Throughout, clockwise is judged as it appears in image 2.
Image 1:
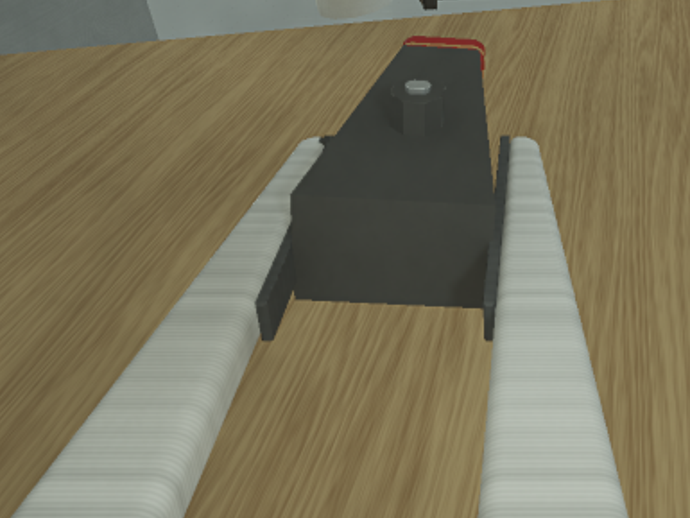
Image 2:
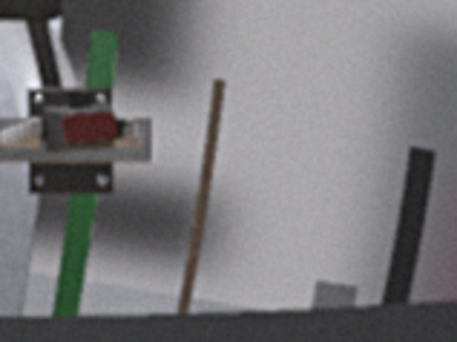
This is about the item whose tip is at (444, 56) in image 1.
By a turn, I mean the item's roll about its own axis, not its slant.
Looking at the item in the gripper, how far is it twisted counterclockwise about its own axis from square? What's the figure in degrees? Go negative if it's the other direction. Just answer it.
4
